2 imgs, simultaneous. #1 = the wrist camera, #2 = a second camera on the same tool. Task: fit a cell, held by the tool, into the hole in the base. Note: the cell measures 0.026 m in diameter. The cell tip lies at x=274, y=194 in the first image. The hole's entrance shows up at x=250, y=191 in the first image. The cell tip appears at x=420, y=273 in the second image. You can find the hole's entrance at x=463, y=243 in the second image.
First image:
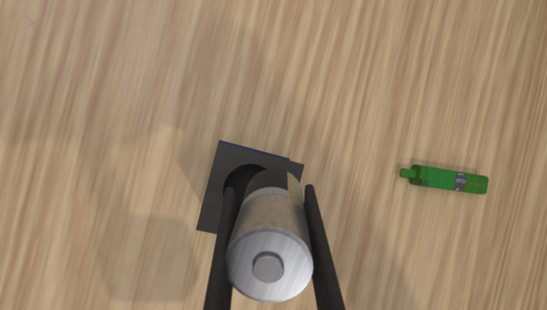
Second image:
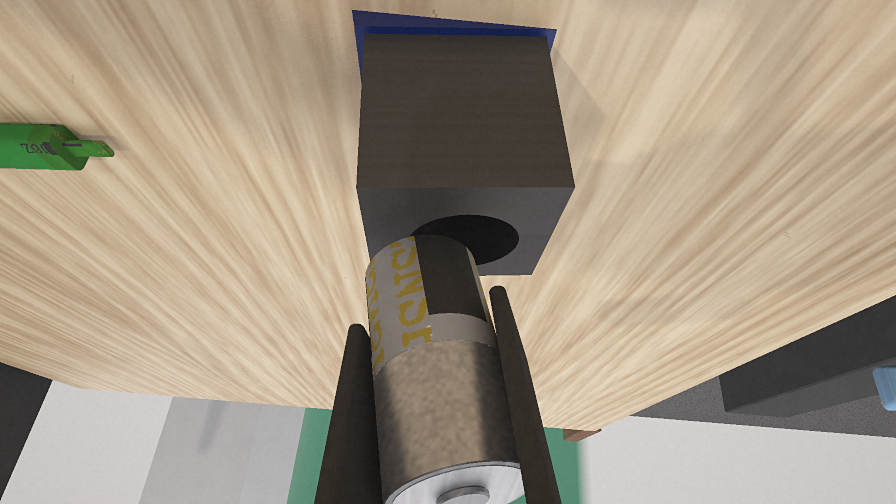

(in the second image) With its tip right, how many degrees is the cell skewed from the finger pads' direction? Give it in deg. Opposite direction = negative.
-4
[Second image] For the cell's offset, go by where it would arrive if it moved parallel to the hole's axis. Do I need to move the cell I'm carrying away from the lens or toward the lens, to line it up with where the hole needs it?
I need to move it toward the lens.
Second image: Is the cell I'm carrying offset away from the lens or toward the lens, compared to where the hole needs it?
It's offset away from the lens.
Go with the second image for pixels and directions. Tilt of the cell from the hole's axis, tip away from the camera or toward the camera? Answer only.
away
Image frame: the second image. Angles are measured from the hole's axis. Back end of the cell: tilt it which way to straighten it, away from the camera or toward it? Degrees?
Away from the camera, 17°
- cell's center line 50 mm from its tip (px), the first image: x=268, y=267
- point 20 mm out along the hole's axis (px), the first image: x=254, y=198
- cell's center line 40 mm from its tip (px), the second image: x=451, y=437
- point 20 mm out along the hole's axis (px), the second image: x=468, y=323
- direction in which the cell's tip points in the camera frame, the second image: [-0.17, -0.70, 0.69]
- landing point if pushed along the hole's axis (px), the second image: x=420, y=247
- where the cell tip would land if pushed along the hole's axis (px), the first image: x=271, y=192
